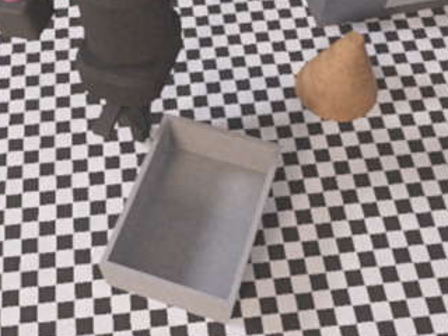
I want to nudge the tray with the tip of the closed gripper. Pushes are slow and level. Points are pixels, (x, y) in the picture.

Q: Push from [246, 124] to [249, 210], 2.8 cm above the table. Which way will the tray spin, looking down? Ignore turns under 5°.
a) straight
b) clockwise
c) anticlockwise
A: b
